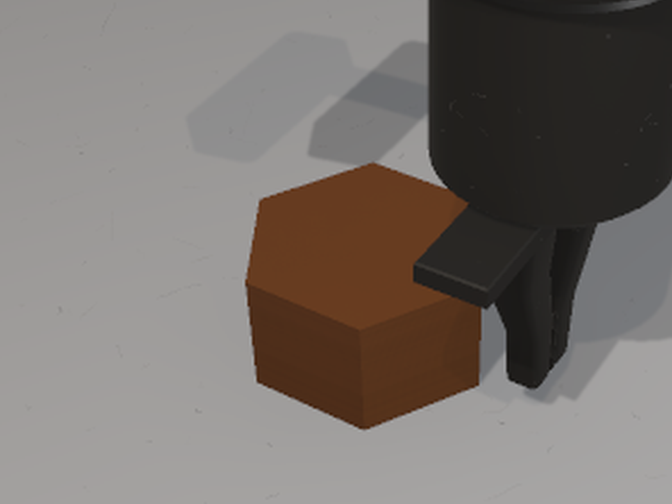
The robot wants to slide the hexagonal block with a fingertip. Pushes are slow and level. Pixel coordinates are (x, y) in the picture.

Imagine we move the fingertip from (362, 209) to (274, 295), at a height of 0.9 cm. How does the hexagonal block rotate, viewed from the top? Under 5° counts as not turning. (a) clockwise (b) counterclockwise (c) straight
b
